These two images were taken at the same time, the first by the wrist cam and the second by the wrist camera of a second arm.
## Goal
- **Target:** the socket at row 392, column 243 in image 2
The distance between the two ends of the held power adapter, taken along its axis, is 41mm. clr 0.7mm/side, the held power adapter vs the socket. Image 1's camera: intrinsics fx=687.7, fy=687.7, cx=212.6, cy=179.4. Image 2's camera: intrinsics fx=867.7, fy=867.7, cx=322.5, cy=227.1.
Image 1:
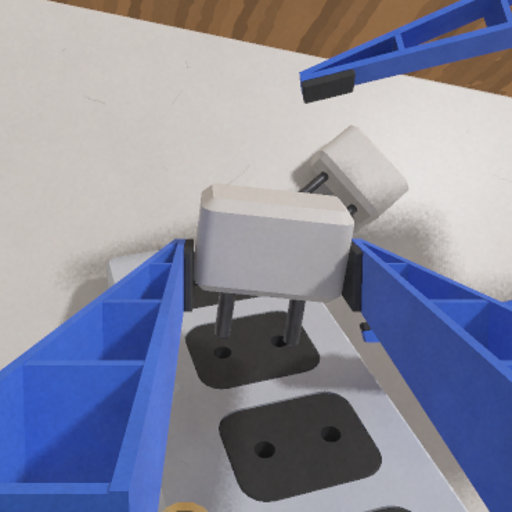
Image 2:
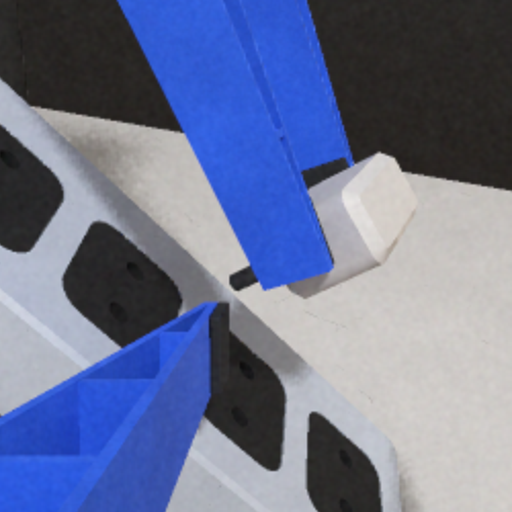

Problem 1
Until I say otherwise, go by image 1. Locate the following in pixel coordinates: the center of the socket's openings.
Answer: x=251, y=346
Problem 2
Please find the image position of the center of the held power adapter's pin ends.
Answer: x=256, y=338
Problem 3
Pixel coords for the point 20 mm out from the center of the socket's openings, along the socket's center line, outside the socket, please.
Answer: x=251, y=295
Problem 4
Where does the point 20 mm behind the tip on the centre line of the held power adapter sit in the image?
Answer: x=266, y=272
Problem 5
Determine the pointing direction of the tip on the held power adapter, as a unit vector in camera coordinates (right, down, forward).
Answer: [-0.12, 0.95, 0.28]
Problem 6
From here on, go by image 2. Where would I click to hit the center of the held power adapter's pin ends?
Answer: x=248, y=268
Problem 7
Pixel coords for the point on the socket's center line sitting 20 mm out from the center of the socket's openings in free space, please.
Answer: x=301, y=350
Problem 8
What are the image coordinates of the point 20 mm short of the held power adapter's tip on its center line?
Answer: x=314, y=236
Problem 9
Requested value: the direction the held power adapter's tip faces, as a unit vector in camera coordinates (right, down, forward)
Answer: [-0.82, 0.40, 0.41]
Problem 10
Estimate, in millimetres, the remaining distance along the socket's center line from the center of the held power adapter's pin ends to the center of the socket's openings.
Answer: 23 mm
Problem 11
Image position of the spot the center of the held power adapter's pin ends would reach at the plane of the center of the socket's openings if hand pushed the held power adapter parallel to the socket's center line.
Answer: x=182, y=321
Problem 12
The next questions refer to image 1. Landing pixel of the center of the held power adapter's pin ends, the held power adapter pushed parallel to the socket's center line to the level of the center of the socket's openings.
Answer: x=255, y=402
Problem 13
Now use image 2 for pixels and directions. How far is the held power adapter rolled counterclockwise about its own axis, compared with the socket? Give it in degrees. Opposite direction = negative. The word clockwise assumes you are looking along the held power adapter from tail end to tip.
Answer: -15.6
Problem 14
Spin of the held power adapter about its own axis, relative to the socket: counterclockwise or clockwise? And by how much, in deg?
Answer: 15.6° clockwise
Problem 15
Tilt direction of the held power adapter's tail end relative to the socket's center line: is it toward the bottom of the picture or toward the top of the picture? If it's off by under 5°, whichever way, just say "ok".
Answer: Down
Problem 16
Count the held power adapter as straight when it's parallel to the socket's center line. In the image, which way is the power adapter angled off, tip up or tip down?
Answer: Tip up
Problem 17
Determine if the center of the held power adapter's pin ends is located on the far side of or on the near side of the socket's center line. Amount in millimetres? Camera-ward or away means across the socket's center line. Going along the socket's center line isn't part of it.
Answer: 3 mm to the near side
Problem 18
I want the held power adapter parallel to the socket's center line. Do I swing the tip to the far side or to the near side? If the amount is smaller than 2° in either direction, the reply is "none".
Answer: Near side
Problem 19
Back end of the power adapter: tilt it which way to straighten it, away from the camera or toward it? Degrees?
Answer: Away from the camera, 6.2°
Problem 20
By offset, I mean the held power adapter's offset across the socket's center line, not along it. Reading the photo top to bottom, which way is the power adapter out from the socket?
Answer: Toward the top
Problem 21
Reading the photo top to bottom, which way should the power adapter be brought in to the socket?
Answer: Toward the bottom
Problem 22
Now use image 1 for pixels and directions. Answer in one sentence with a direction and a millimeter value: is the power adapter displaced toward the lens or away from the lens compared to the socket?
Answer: It is displaced 24 mm toward the lens.
